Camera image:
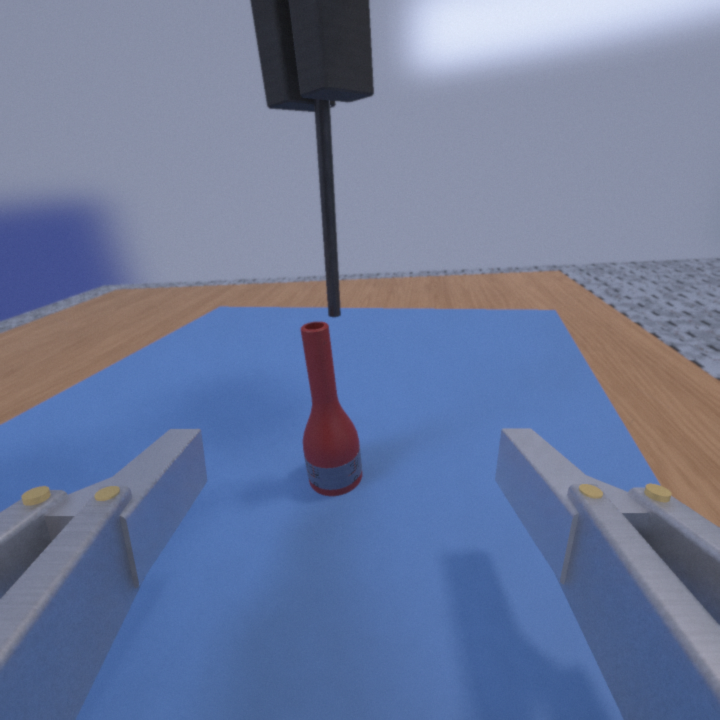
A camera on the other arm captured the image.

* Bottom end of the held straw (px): [334, 315]
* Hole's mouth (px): [314, 326]
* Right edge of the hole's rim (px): [324, 324]
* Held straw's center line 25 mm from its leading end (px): [330, 249]
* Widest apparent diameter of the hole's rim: 20 px
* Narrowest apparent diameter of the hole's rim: 7 px
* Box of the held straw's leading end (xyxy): [328, 313, 340, 317]
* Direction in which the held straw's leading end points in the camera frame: [0.03, 0.89, 0.45]
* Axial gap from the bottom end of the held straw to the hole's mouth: 1.0 mm
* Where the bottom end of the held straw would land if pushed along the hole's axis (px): [334, 317]
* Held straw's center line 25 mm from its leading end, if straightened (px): [326, 249]
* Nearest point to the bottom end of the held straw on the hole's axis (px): [314, 323]

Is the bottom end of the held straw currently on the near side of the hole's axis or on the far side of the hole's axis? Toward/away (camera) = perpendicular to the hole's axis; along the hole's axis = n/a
Far side

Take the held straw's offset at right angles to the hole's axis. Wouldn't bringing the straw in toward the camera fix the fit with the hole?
Yes

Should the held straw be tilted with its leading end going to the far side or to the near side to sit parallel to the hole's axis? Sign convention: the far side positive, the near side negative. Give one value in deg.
-1

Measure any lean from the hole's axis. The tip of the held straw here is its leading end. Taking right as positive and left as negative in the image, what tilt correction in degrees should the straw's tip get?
3°
